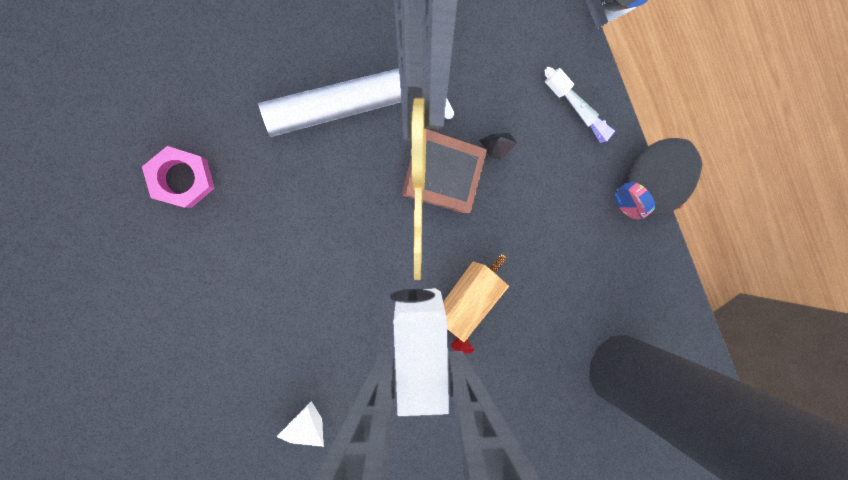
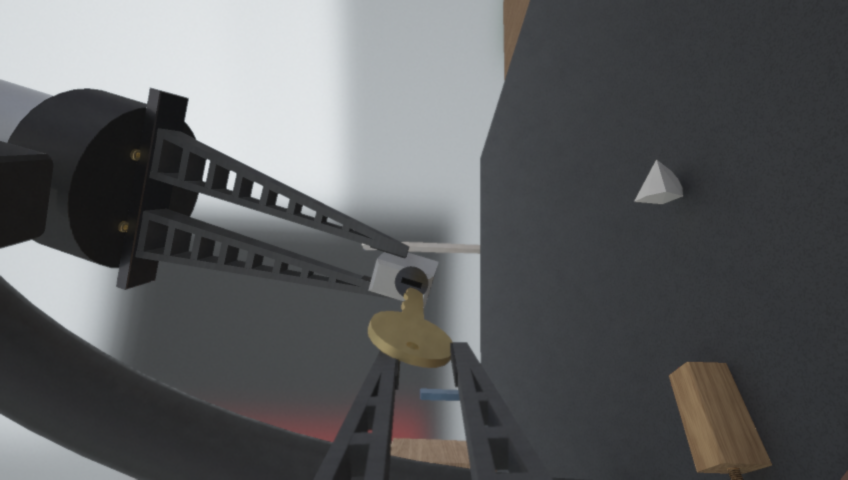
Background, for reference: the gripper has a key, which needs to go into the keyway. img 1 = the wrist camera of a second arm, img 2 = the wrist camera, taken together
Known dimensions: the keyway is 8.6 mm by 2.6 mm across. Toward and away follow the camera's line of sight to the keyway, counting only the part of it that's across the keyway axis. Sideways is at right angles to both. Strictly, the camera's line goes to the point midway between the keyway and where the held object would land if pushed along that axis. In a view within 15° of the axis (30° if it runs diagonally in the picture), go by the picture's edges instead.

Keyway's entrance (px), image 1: (412, 295)
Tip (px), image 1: (417, 279)
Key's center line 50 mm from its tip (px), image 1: (420, 115)
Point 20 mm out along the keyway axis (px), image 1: (410, 231)
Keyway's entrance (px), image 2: (411, 282)
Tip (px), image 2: (412, 290)
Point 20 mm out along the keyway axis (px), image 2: (404, 296)
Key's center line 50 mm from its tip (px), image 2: (411, 352)
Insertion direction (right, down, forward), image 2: [0.10, -0.15, 0.98]
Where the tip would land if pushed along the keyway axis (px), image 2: (414, 287)
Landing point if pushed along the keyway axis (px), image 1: (417, 293)
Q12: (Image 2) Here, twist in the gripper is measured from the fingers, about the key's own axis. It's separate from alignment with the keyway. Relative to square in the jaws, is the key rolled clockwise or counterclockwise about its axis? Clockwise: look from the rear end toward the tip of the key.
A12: Clockwise
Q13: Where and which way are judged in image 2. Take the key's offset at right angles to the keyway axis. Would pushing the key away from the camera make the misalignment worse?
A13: Yes
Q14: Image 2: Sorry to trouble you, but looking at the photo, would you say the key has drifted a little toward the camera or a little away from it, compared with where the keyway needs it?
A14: away
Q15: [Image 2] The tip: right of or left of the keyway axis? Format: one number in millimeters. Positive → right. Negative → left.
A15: 1.8
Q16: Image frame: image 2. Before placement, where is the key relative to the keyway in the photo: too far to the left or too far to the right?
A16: It's too far to the right.
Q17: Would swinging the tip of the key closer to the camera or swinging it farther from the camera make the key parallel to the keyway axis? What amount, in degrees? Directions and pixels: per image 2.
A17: Farther, 1 degree
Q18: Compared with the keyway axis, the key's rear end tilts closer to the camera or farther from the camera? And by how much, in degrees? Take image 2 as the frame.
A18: Farther, 1 degree
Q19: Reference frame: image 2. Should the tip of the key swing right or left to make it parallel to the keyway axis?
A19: Right
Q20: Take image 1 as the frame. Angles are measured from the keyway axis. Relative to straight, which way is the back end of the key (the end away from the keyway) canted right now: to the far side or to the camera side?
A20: Far side
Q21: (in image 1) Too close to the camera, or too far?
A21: Too far.
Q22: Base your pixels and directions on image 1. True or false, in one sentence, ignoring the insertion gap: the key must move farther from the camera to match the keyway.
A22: False, it must not move farther from the camera.
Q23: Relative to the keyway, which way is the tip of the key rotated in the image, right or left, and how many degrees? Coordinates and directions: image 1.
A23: Left, 3 degrees
